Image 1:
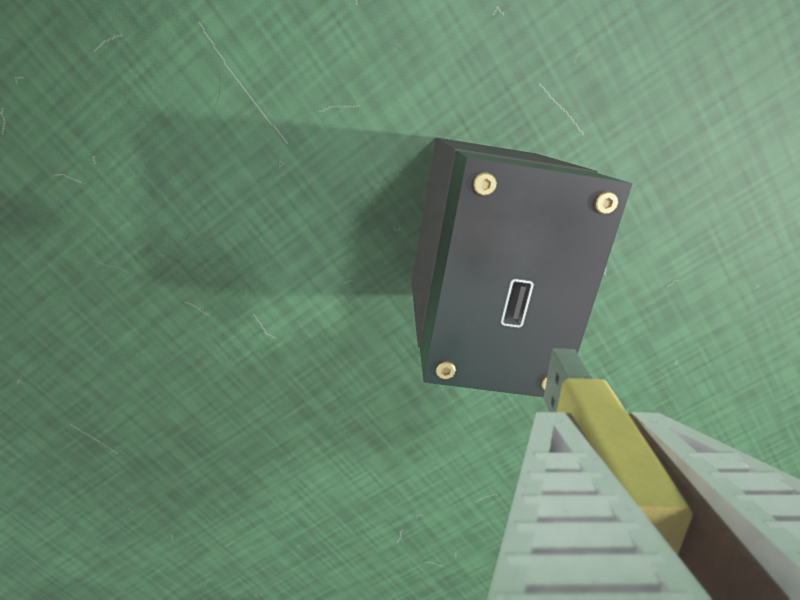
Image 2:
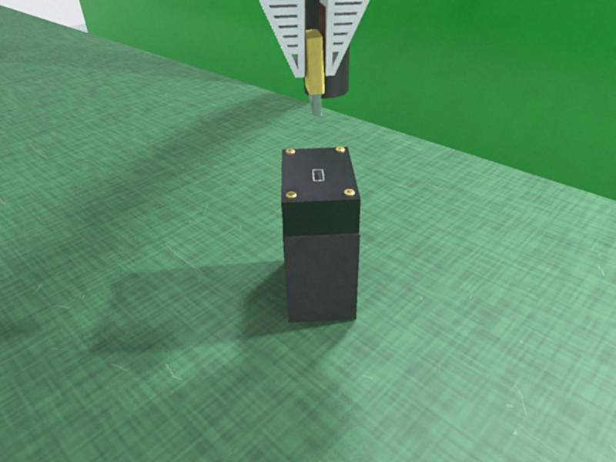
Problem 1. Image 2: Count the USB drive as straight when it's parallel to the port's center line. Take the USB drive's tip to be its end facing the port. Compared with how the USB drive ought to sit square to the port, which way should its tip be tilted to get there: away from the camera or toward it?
Toward it

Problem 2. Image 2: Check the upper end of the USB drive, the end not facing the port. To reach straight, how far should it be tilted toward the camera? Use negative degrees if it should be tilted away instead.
-3°

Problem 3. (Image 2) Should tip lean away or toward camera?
toward

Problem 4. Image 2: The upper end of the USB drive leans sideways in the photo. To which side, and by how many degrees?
Left, 2°

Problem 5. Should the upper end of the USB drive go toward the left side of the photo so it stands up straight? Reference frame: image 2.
No

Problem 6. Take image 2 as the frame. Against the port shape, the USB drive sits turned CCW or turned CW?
CCW

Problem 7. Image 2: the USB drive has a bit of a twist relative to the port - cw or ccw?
ccw

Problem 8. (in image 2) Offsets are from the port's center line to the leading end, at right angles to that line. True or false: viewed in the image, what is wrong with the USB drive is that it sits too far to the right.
False

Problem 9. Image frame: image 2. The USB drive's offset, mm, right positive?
-1 mm

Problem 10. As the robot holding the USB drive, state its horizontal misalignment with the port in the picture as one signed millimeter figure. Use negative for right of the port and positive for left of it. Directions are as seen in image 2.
+1 mm
